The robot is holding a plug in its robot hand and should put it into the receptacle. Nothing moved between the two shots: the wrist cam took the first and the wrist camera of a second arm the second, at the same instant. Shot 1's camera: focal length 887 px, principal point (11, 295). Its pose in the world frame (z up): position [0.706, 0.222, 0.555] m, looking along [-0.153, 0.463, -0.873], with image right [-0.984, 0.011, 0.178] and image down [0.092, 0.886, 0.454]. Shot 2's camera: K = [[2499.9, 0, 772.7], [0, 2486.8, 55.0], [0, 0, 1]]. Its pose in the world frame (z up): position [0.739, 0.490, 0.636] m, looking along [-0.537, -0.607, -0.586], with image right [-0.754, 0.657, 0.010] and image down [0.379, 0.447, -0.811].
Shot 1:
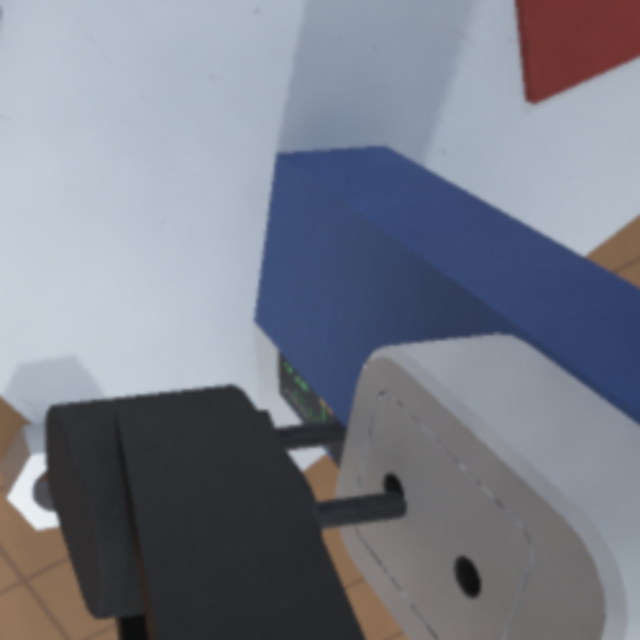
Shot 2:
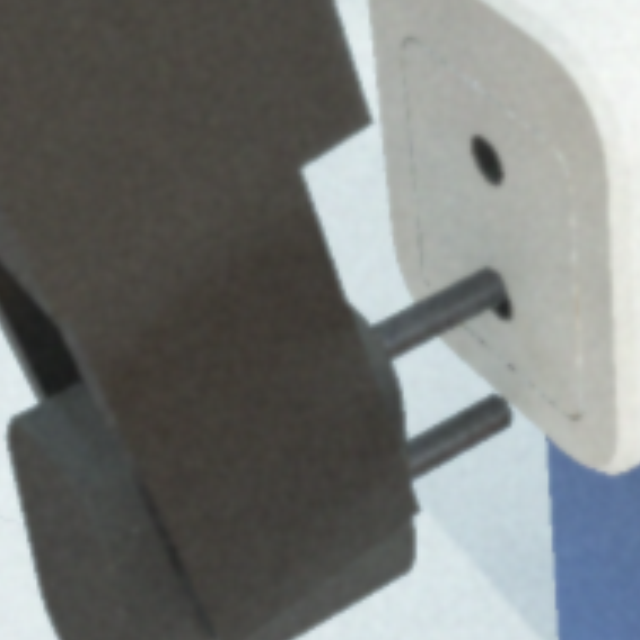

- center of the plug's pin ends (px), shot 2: (500, 346)
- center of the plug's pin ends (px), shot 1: (369, 465)
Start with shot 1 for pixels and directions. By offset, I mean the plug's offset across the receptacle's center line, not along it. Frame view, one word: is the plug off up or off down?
up
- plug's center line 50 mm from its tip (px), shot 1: (81, 503)
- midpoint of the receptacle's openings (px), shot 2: (492, 230)
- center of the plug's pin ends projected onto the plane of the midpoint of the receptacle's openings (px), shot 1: (370, 465)
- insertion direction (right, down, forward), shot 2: [0.75, -0.38, 0.54]
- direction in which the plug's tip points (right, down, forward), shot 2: [0.75, -0.38, 0.54]
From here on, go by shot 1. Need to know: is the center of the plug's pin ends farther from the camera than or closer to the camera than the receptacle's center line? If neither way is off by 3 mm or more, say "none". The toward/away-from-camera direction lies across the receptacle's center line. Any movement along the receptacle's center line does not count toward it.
farther
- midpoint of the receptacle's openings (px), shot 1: (428, 531)
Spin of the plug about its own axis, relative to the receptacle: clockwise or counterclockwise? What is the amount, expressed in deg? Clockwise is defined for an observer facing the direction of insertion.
clockwise, 1 degree
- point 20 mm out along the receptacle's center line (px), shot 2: (331, 312)
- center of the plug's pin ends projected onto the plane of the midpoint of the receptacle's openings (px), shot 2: (501, 346)
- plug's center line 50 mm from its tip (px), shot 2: (90, 568)
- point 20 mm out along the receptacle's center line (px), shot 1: (305, 549)
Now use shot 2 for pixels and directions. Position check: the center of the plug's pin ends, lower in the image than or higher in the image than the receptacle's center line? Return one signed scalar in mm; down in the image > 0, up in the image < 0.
11.6
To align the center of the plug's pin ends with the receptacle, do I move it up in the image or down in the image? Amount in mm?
up, 11.6 mm
